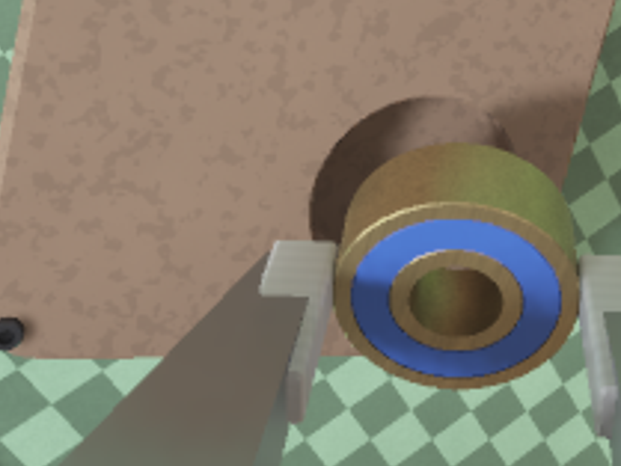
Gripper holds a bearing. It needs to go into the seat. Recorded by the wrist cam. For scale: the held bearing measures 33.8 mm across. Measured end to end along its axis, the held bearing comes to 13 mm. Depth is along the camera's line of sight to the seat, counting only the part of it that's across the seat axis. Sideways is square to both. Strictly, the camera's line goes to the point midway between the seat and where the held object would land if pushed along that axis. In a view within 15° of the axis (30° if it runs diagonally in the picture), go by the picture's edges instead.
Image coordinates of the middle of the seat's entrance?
x=418, y=198
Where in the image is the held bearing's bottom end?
x=459, y=236
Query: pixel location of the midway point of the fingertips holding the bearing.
x=457, y=268
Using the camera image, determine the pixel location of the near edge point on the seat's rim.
x=365, y=121
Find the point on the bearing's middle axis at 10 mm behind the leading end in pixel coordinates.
x=456, y=286
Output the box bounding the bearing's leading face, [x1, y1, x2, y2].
[345, 143, 573, 321]
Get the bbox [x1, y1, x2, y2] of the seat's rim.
[313, 99, 514, 293]
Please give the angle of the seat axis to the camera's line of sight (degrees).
34
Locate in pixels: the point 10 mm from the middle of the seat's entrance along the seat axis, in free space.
x=438, y=229
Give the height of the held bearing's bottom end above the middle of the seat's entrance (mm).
14.6
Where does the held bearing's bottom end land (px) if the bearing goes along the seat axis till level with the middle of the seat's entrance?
x=427, y=190
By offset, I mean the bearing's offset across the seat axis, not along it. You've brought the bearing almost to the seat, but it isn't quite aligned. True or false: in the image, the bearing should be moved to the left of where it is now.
True
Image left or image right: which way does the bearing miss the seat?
Image right
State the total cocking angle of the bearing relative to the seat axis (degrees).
25
